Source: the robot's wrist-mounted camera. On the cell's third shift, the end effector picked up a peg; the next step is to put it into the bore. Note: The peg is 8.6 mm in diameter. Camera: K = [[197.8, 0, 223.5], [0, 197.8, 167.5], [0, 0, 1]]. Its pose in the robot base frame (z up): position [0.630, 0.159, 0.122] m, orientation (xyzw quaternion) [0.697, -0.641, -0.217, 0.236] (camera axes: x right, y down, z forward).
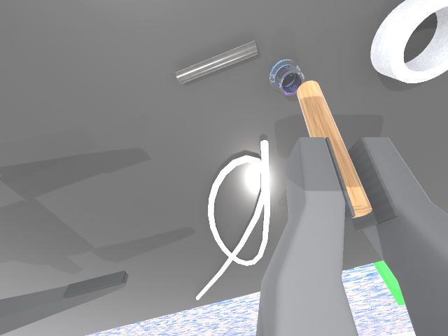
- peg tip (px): (307, 90)
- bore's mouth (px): (291, 83)
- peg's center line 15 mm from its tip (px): (316, 114)
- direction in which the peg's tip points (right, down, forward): [0.02, -0.82, 0.57]
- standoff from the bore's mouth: 22.8 mm
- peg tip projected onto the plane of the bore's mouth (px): (292, 76)
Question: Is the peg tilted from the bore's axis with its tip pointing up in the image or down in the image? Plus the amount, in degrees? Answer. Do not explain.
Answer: 17.6° up
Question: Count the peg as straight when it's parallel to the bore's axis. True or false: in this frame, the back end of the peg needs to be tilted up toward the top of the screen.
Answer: True
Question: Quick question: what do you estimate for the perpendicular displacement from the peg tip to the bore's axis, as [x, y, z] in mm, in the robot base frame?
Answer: [-2.9, -0.5, 0.0]
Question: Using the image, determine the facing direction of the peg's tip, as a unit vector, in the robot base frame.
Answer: [0.30, 0.00, -0.95]
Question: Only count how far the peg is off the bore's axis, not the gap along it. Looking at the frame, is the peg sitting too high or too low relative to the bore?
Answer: Too high
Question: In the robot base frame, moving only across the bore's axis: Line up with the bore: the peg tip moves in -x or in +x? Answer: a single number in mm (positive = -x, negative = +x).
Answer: 2.9
